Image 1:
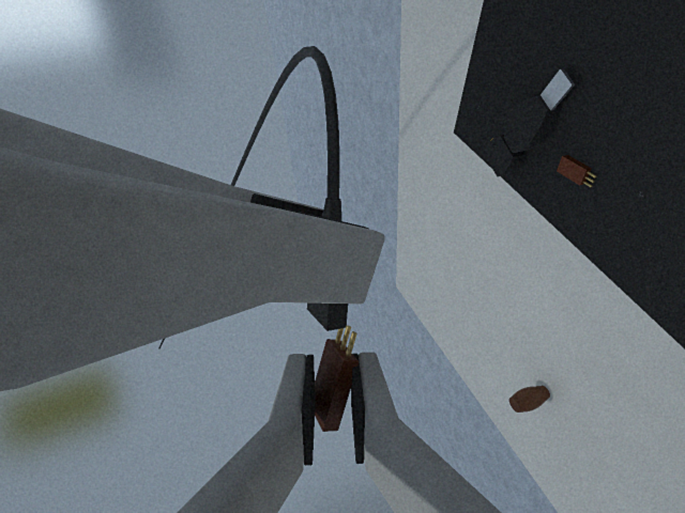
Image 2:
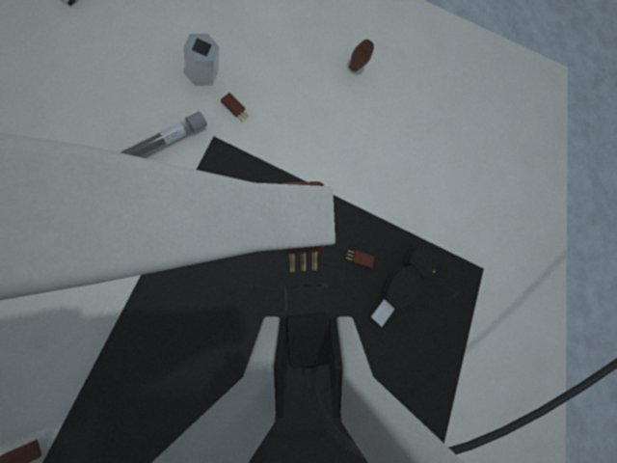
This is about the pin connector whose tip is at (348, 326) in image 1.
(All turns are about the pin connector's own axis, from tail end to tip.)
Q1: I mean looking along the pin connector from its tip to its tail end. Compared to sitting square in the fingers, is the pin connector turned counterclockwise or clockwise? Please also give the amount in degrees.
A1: 22.3° counterclockwise
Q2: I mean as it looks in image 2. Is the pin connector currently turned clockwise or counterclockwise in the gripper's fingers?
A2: clockwise
